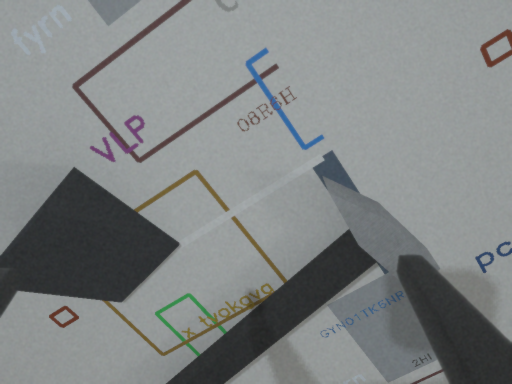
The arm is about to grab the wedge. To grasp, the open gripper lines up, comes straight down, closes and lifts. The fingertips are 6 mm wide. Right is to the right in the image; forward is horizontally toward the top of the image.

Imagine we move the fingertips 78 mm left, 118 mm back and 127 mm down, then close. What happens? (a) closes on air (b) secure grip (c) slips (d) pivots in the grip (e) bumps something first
a

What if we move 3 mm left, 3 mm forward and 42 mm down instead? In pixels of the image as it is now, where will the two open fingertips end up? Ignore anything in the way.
(63, 188) and (349, 179)

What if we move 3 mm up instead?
(10, 285) and (399, 271)

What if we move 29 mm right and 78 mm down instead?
(178, 155) and (409, 148)

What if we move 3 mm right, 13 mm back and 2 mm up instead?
(38, 321) and (403, 308)

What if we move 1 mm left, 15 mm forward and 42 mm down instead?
(62, 154) and (358, 145)

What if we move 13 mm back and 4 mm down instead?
(35, 310) and (386, 297)
